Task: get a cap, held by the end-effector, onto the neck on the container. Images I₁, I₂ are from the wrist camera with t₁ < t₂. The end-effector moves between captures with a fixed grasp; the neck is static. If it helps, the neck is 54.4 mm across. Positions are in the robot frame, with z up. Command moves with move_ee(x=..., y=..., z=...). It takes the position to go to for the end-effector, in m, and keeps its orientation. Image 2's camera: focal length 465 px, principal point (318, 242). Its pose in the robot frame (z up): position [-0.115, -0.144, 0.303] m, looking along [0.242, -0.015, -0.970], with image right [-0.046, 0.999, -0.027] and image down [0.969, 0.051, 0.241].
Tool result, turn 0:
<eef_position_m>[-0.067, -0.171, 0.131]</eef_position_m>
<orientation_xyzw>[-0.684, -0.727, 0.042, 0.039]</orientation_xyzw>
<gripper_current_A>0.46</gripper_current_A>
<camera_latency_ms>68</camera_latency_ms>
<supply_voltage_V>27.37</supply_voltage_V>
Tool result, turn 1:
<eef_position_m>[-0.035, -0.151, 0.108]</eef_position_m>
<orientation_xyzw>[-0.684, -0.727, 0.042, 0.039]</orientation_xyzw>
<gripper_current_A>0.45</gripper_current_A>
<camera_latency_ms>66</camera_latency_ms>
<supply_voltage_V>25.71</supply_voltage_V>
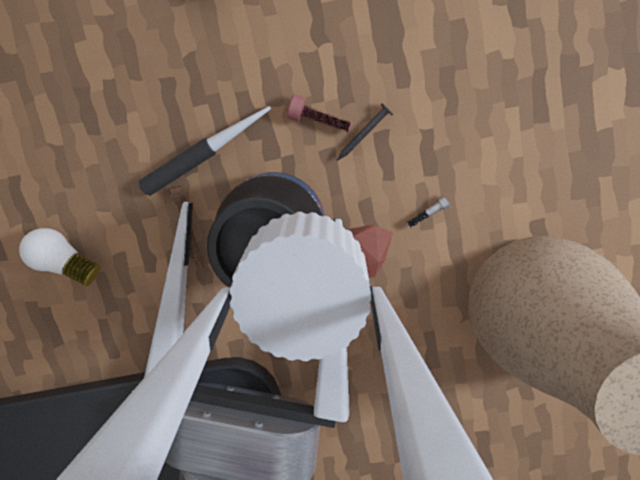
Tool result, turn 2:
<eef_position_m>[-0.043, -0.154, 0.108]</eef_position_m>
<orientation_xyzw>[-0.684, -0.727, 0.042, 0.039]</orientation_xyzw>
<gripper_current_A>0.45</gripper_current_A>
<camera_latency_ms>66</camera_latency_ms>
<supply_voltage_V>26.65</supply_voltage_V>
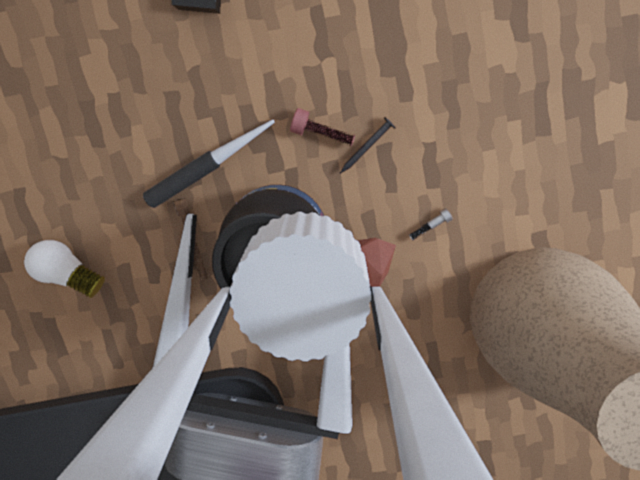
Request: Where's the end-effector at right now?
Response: [-0.043, -0.154, 0.108]

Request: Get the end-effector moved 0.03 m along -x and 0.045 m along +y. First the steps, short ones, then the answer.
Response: Now at [-0.043, -0.154, 0.108]
Move by [-0.030, 0.045, 0.000]
x: -0.043 - 0.030 = -0.073
y: -0.154 + 0.045 = -0.109
z: 0.108 + 0.000 = 0.108
Answer: move_ee(x=-0.073, y=-0.109, z=0.108)

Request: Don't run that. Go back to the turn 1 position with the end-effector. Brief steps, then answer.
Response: Now at [-0.043, -0.154, 0.108]
Move by [0.008, 0.003, 0.000]
x: -0.043 + 0.008 = -0.035
y: -0.154 + 0.003 = -0.151
z: 0.108 + 0.000 = 0.108
Answer: move_ee(x=-0.035, y=-0.151, z=0.108)
